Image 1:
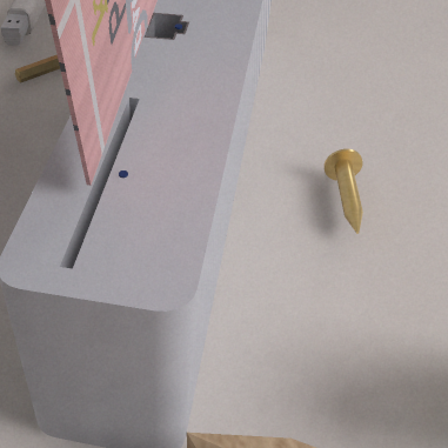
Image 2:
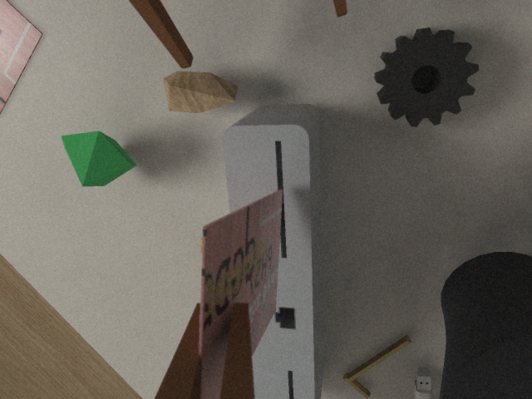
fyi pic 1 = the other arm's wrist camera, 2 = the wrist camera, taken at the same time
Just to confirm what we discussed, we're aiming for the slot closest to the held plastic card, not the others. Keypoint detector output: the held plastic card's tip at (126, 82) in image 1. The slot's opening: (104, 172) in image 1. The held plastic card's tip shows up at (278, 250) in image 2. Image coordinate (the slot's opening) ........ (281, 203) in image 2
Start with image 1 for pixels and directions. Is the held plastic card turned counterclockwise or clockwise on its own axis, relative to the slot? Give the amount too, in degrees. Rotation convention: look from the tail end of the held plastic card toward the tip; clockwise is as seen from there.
3° clockwise

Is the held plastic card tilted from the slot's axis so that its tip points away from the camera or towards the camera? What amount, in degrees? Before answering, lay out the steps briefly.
Tip at (126, 82)
10 mm back along its center line: (122, 45)
If it were straight, that would be at (124, 37)
The difference has a component of 6.6 px towards the camera
At about 2.55 px/mm, that's 6.6 / 2.55 = 2.6 mm
Its tail end leans asin(2.6 / 10) = 15° that way, so its tip points away from the camera
Final answer: 15° away

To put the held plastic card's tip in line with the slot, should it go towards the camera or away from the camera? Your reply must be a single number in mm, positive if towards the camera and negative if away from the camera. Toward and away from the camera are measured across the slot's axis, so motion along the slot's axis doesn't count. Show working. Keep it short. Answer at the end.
Image 1: tip at (126, 82), slot at (104, 172)
Image 2: tip at (278, 250), slot at (281, 203)
Let g be the gap along the axis, d the offset away from image 1's camera, and s the offset to the right in image 1
s ≈ 5.5 mm
In image 1 it looks 18.3 mm out along the axis: 0.79 g + 0.62 d - 0.02 s = 18.3
In image 2 it looks 7.1 mm across the axis (right is positive): 0.65 d - 0.76 s = 7.1
Solving: g = 9.7 mm, d = 17.4 mm
Final answer: 17.4

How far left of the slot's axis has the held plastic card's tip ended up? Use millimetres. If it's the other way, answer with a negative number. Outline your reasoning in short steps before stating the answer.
Tip at (126, 82), slot at (104, 172)
Gap along the axis ≈ 9.7 mm
Pushed straight in, it lands at (127, 121)
Its miss has a component of 25.3 px right
Scale that way ≈ 4.64 px/mm
Offset = 25.3 / 4.64 = 5.5 mm
Final answer: -5.5

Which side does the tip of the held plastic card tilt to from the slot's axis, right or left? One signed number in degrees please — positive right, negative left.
3

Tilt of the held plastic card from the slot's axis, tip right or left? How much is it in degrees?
3° right

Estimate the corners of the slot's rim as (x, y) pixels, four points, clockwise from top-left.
(129, 97), (139, 98), (72, 268), (59, 266)

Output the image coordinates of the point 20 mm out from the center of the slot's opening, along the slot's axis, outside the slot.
(98, 85)

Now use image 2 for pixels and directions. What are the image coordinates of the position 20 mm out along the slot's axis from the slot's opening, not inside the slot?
(272, 223)

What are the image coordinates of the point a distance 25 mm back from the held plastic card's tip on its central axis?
(265, 267)

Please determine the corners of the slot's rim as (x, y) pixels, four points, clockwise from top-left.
(275, 141), (280, 141), (286, 258), (281, 258)

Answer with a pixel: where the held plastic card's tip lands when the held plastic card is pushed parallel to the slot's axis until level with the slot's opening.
(282, 240)
